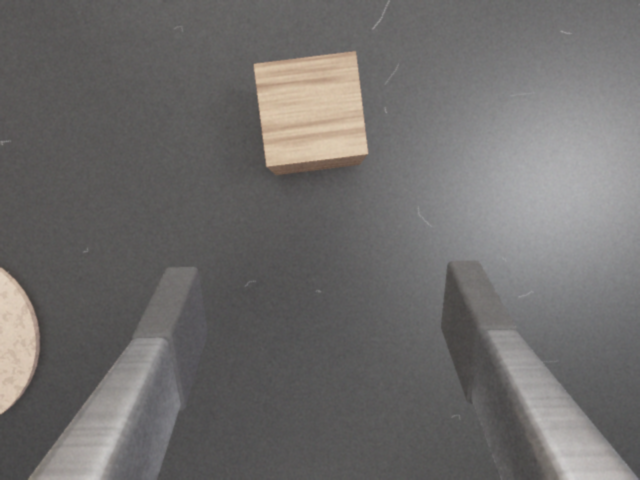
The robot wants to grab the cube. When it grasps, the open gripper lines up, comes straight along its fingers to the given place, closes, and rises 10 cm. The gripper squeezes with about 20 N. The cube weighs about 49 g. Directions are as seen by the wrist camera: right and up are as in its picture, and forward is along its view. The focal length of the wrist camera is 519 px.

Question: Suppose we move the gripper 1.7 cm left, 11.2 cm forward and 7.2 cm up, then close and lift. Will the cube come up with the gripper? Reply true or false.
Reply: false

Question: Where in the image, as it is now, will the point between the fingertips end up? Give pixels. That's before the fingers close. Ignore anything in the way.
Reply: (285, 118)

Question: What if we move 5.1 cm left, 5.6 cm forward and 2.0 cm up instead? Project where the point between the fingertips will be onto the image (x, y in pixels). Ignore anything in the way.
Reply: (181, 225)

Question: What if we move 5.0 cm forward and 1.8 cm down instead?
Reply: (322, 334)

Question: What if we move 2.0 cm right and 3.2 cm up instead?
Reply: (402, 172)

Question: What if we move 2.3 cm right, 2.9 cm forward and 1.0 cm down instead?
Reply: (398, 320)

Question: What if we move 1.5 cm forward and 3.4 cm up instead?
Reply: (323, 171)

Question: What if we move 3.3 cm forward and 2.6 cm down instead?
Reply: (322, 367)

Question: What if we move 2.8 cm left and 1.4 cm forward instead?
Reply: (222, 293)
